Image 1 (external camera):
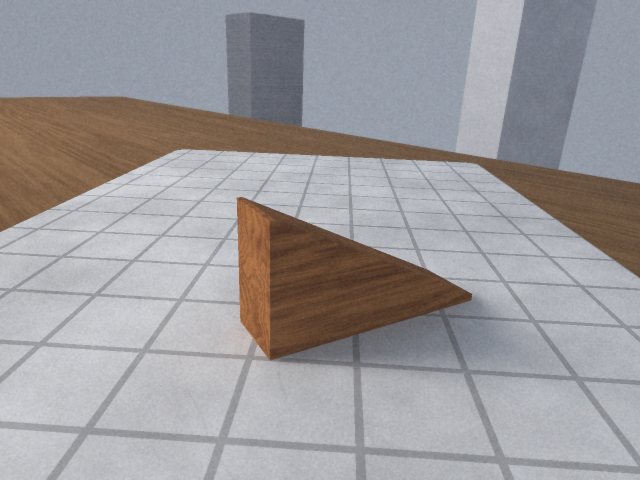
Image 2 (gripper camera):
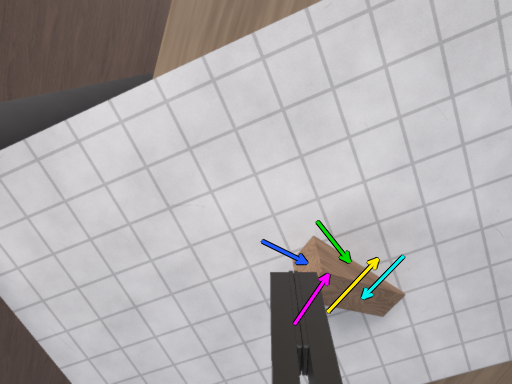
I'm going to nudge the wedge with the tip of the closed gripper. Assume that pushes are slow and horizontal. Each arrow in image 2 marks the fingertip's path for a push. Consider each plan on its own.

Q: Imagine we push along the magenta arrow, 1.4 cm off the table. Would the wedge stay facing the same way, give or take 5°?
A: No

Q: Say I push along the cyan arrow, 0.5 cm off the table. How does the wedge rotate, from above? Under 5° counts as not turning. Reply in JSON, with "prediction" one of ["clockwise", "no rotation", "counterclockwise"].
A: {"prediction": "clockwise"}

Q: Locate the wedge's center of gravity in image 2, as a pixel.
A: (339, 280)
